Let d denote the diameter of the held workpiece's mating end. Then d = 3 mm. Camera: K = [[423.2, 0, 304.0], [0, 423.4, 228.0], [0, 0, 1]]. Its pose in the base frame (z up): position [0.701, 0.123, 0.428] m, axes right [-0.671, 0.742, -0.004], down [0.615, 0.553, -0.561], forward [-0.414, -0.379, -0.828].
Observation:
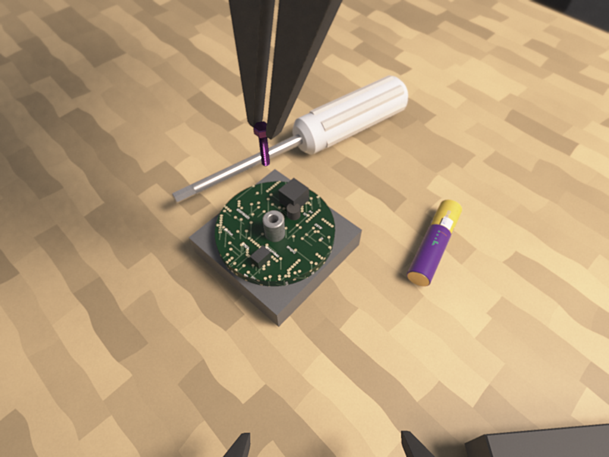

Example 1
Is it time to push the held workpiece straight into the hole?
Yes. It's lined up and straight, so guide it straight in.
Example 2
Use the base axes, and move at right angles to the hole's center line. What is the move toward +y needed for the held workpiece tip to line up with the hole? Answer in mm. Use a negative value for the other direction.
0
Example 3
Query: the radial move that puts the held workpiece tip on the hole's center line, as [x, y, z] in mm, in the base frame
[-0.5, 0.1, 0.0]
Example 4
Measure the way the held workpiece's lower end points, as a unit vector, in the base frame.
[0.00, 0.00, -1.00]
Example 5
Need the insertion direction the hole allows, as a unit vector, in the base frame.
[0.00, 0.00, -1.00]
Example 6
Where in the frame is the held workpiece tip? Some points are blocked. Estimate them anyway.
(265, 163)
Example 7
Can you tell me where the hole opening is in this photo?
(273, 218)
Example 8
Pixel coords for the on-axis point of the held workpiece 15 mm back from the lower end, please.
(261, 129)
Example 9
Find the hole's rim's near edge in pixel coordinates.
(273, 222)
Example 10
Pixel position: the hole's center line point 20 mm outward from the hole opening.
(269, 186)
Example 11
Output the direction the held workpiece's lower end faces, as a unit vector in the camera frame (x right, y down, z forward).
[0.00, 0.56, 0.83]
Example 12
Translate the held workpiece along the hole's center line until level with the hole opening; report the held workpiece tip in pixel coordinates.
(272, 219)
